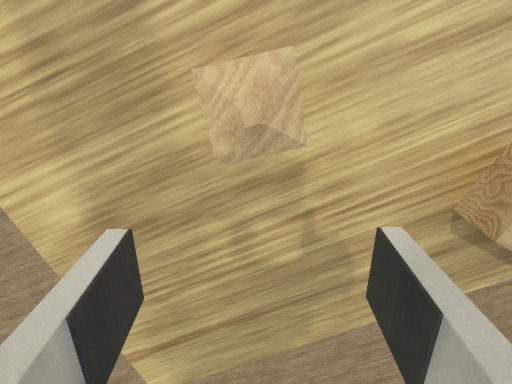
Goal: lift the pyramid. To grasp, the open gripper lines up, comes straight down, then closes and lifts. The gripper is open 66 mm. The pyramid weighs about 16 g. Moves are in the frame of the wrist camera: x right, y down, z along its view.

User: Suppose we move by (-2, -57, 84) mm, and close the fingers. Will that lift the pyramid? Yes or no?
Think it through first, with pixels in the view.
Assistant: Open fingertips: (191, 126) and (312, 125)
Their height above the table: 13 mm
Way in: clear.
The fingers overlap it by 7 mm from their tips.
They meet a corner or a slope.
That's too steep for friction to hold.
Answer: No

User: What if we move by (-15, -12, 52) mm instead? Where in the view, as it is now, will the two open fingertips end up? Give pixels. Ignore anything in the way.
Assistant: (147, 212) and (295, 211)

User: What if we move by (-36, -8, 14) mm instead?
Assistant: (44, 230) and (246, 228)

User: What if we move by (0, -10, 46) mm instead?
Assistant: (177, 218) and (332, 217)

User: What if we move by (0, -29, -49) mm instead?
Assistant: (5, 133) and (499, 130)

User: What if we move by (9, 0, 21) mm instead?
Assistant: (185, 251) and (374, 250)

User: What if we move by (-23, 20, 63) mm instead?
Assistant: (137, 276) and (275, 275)

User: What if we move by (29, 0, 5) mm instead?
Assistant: (242, 261) and (462, 259)
